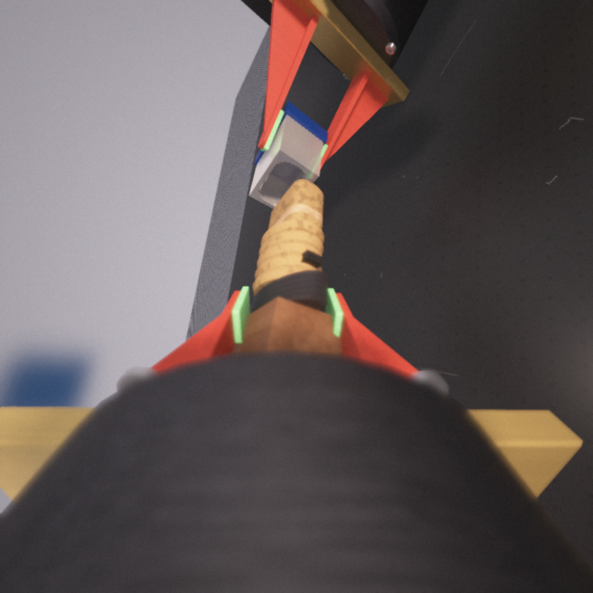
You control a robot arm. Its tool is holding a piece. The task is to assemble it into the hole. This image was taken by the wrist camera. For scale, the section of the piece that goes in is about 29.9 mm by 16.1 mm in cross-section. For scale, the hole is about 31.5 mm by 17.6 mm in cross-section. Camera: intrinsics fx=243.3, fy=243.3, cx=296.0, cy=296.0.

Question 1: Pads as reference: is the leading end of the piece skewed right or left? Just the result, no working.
Right
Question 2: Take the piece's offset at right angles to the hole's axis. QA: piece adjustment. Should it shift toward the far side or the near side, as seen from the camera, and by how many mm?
Far side, 14.7 mm
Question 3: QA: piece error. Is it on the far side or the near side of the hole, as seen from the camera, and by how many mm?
Near side, 14.7 mm
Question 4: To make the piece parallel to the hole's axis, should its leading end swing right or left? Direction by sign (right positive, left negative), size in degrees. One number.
1
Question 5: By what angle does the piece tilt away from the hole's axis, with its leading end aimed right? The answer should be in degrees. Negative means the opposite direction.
-1
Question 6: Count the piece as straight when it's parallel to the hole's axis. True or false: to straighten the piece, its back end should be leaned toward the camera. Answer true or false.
false
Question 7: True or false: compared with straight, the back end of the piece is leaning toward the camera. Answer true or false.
true
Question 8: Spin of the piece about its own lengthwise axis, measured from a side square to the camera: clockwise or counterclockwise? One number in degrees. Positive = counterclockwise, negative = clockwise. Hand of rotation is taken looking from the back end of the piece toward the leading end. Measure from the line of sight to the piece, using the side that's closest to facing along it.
-28
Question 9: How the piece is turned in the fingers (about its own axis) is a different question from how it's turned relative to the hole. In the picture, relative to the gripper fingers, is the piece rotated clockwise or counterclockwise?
It's rotated clockwise.
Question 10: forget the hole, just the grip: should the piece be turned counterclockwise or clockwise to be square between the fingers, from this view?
counterclockwise
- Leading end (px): (296, 201)
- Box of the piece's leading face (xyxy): [275, 179, 320, 219]
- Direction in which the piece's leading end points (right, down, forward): [0.09, -0.90, 0.42]
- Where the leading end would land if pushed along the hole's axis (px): (301, 169)
